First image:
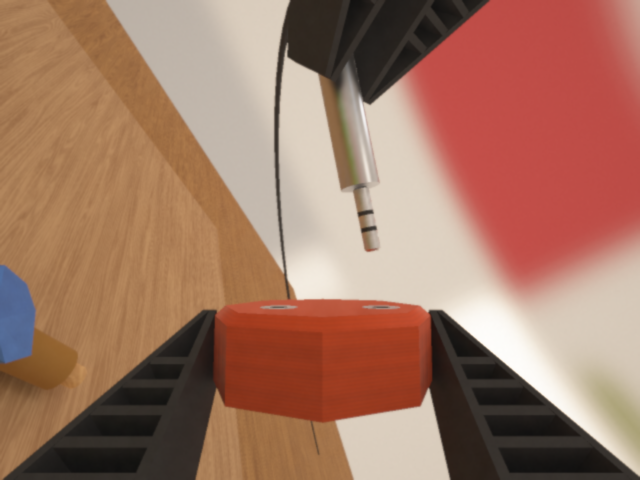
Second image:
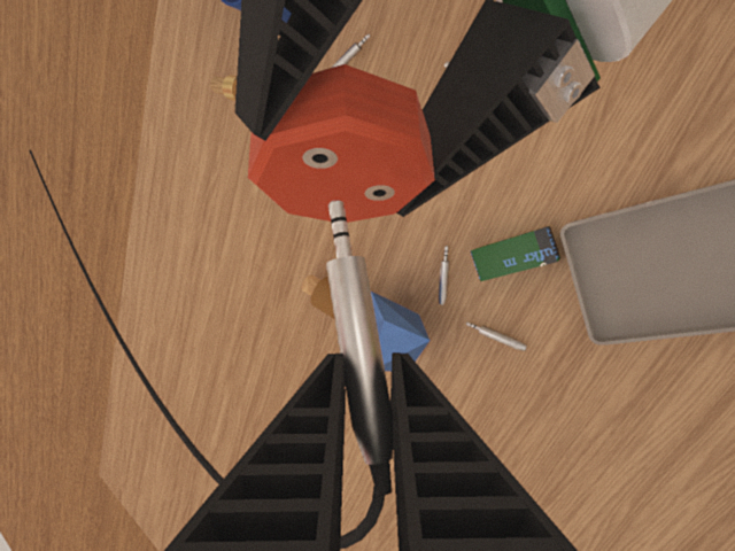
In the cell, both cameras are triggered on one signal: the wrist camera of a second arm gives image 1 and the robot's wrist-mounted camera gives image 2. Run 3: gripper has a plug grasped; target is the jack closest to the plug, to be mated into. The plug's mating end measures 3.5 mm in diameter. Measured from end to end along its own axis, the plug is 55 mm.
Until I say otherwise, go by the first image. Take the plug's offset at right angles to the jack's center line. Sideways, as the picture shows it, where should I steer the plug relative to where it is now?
Further right

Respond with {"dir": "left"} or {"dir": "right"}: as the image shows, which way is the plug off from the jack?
{"dir": "left"}

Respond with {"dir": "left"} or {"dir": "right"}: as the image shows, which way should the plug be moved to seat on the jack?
{"dir": "right"}

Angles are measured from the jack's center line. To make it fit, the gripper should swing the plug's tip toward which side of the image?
Left

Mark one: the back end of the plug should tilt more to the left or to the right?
right

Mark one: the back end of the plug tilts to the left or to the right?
left

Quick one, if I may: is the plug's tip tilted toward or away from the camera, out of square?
Away

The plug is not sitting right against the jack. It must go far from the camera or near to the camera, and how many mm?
Far from the camera, by 3.3 mm.

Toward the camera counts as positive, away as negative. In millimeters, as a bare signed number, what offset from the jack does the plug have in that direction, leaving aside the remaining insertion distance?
3.3
